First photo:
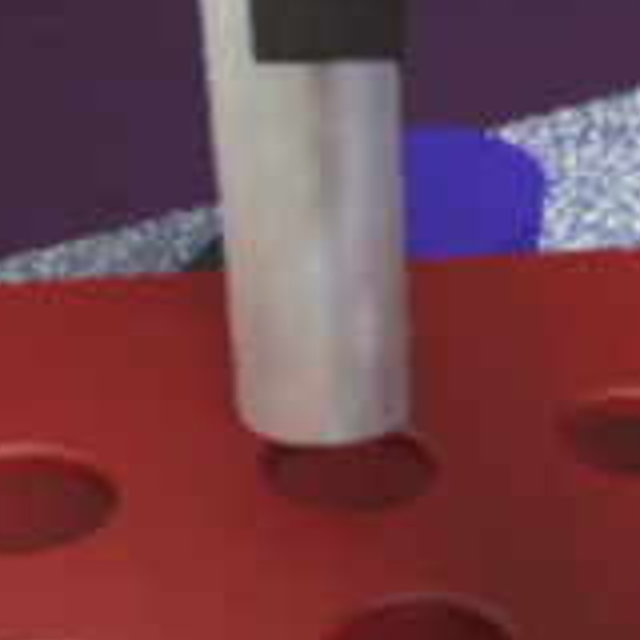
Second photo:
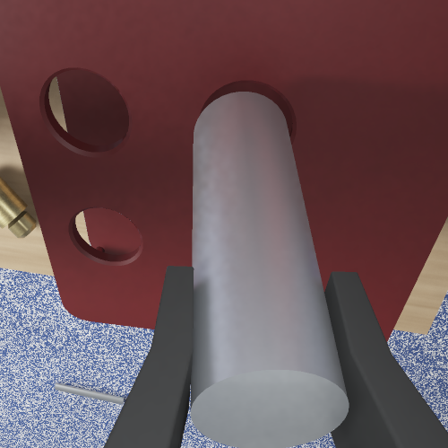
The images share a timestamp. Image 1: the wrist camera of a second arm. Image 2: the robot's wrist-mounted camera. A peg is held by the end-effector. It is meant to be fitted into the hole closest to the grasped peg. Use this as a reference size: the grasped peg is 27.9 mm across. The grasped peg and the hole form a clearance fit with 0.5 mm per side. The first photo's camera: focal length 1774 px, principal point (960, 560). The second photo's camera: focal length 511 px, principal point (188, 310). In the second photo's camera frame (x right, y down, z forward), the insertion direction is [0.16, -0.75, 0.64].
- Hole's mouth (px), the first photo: (352, 462)
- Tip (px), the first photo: (326, 408)
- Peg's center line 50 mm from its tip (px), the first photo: (307, 123)
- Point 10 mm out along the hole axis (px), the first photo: (351, 415)
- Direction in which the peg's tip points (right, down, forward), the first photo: [-0.11, 0.87, 0.49]
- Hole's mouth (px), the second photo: (246, 129)
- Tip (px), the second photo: (240, 137)
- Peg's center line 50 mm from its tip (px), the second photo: (251, 251)
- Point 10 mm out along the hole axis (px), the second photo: (243, 145)
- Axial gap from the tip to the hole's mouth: 12.7 mm
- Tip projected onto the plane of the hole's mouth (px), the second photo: (244, 115)
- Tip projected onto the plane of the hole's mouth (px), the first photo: (328, 468)

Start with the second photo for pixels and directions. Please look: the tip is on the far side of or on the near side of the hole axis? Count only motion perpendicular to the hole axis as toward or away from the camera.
Near side

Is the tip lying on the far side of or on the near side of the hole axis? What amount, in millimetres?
Near side, 4.2 mm

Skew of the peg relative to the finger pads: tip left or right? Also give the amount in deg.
0 degrees

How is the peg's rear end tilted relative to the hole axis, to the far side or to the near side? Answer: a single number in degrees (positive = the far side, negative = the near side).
-1

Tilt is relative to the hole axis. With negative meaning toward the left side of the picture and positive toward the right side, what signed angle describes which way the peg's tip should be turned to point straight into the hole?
+9°

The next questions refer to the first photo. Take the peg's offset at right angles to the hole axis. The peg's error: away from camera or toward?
Toward the camera.

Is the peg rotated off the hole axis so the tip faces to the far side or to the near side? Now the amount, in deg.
Near side, 8 degrees

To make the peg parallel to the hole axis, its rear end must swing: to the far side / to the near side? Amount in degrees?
Near side, 8 degrees

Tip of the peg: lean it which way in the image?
Left

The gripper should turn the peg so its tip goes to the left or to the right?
So the tip goes to the left.
